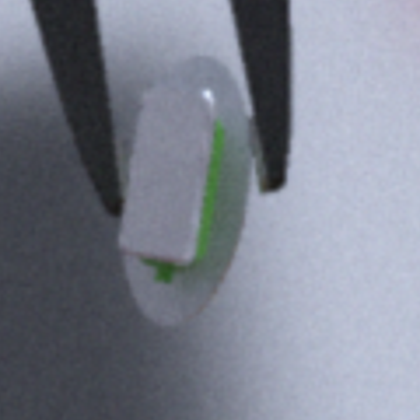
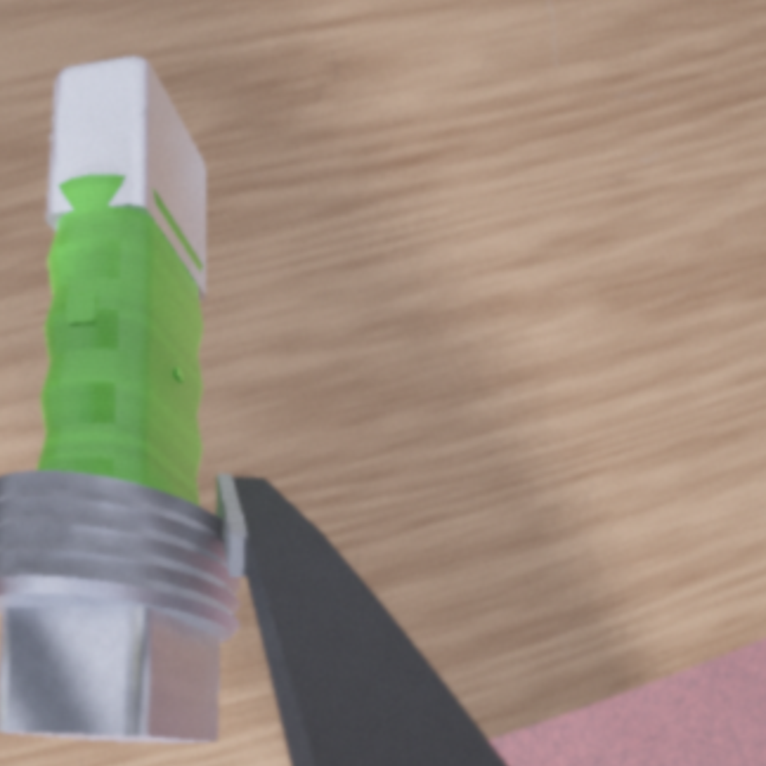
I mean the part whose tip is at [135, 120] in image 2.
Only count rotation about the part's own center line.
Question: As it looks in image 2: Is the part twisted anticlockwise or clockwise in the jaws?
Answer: anticlockwise
